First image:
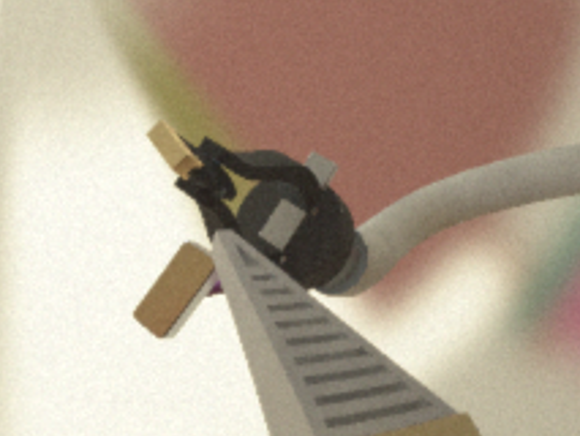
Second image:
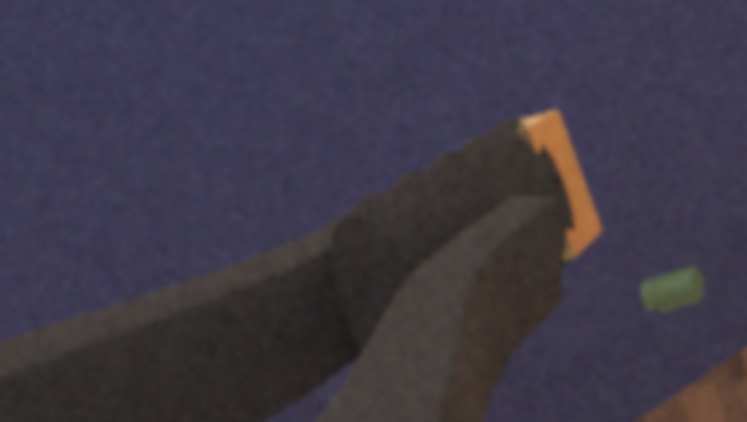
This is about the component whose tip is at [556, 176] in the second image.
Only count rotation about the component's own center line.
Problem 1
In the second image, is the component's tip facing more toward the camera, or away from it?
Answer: Away
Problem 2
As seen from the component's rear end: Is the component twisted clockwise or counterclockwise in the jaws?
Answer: Counterclockwise
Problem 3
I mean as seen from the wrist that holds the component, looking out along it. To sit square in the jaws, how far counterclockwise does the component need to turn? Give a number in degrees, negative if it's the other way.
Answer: -16
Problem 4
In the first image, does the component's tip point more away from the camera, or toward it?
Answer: Toward
